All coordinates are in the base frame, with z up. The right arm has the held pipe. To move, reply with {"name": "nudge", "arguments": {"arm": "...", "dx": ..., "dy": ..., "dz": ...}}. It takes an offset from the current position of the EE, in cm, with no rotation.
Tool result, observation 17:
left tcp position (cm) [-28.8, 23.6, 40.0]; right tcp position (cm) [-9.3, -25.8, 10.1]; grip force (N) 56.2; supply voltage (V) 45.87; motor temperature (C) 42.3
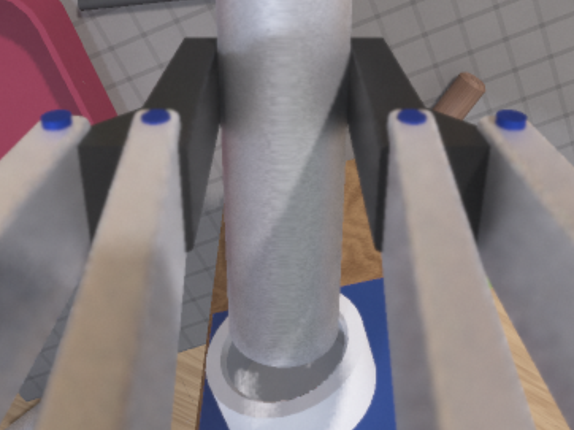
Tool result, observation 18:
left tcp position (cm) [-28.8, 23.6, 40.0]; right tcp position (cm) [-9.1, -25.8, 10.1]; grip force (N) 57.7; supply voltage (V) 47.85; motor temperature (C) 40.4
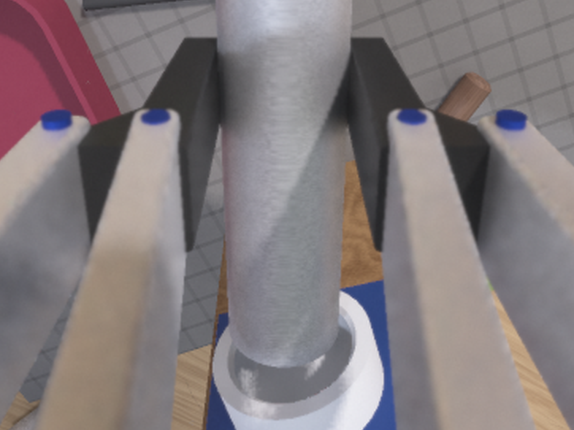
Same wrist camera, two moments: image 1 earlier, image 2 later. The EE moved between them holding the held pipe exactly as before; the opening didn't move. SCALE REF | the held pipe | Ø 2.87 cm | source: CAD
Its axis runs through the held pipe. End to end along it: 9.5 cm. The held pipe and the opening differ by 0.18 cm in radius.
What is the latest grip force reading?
57.7 N

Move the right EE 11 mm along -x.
{"name": "nudge", "arguments": {"arm": "right", "dx": -1.1, "dy": 0.0, "dz": 0.0}}
